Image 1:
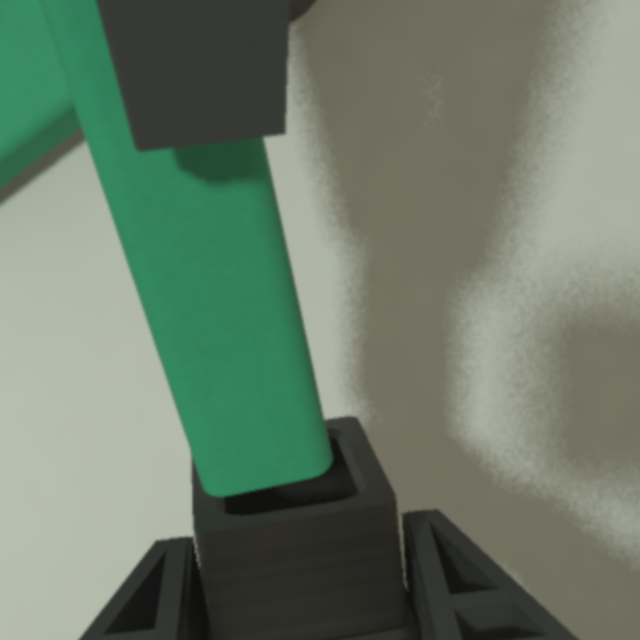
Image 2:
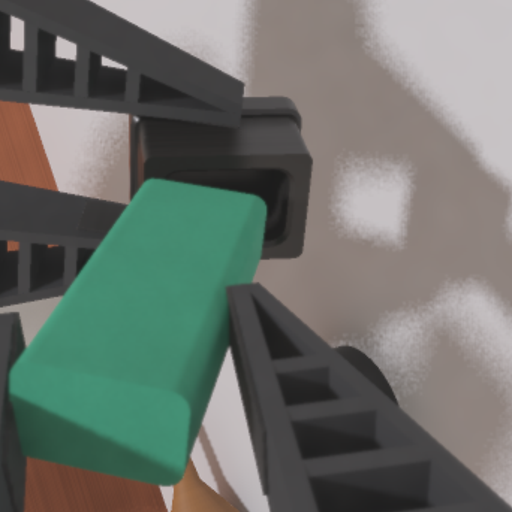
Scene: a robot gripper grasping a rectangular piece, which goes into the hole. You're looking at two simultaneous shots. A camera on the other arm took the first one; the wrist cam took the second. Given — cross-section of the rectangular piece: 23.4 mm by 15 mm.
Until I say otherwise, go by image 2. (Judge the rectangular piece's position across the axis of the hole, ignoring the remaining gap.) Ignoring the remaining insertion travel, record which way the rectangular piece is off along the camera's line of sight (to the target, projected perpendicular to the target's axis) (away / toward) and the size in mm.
Toward, 3.8 mm
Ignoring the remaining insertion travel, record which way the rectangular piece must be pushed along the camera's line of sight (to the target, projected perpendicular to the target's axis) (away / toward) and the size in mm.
Away, 3.8 mm
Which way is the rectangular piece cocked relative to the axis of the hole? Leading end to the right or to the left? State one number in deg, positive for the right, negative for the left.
17.0
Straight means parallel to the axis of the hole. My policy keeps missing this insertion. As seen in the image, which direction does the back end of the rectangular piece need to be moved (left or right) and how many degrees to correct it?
Right, 17.0 degrees
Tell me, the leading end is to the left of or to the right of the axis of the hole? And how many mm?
Left, 5.3 mm
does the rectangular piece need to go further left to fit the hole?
no
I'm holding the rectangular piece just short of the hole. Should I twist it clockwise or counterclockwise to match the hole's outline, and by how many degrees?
Counterclockwise, 2.6 degrees.
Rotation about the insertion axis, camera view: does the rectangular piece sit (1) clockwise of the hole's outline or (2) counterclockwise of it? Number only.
1
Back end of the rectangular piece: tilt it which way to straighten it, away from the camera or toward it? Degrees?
Away from the camera, 10.9°
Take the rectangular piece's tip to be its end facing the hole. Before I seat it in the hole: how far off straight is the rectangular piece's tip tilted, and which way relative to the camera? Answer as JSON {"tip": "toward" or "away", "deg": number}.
{"tip": "away", "deg": 10.9}
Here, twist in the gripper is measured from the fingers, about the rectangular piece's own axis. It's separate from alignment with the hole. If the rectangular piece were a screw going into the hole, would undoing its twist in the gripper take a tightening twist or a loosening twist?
It would take a loosening twist of 9.9 degrees.
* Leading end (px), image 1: (260, 421)
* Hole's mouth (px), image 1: (284, 467)
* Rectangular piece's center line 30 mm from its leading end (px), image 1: (199, 194)
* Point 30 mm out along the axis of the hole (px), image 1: (251, 232)
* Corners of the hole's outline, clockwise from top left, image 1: (218, 444), (333, 427), (361, 494), (225, 516)
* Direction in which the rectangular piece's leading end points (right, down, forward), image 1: [0.13, 0.74, 0.66]
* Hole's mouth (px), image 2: (226, 209)
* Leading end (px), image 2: (200, 224)
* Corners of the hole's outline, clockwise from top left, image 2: (163, 174), (292, 171), (285, 243), (162, 247)
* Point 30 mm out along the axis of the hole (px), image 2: (251, 301)
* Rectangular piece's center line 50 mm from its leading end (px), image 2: (123, 374)
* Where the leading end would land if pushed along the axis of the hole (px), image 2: (195, 200)
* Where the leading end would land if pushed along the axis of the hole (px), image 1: (270, 488)
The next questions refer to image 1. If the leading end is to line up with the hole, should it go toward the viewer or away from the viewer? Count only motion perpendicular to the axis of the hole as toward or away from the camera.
Away
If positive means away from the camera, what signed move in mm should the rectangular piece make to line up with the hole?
+6.1 mm
